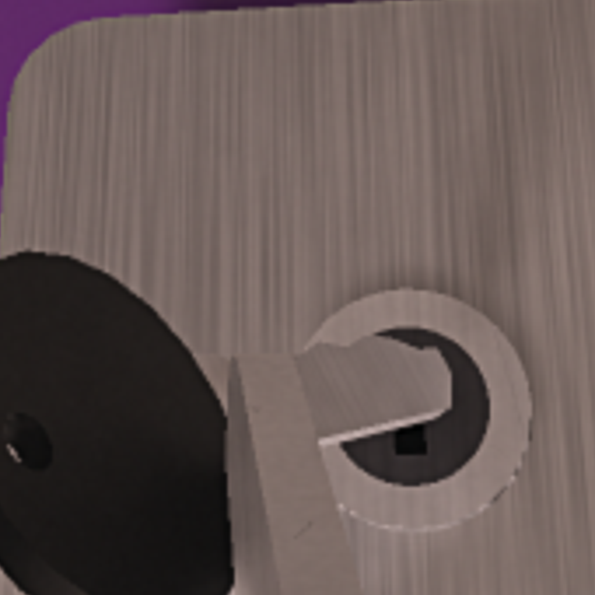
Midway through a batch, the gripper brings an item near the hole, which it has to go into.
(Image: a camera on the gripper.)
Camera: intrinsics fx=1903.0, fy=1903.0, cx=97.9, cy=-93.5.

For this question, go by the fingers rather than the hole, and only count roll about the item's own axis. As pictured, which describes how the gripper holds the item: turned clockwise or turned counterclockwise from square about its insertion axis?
It's held turned counterclockwise from square.
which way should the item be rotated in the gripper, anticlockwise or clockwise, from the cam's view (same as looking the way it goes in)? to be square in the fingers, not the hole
clockwise
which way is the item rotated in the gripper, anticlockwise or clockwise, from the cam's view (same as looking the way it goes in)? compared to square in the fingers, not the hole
anticlockwise
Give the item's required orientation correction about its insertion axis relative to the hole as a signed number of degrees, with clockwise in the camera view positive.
24°
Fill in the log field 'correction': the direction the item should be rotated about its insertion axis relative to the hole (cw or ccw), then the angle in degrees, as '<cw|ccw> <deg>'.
cw 24
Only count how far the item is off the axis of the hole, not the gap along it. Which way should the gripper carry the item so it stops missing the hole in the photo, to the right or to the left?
It should carry it to the left.
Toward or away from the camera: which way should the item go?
Toward the camera
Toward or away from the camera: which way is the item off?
Away from the camera
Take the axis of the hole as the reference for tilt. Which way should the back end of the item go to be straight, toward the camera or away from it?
Away from the camera, by 16°.
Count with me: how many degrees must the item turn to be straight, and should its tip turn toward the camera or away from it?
16 degrees, toward the camera.
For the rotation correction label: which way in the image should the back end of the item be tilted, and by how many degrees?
Right, 30°
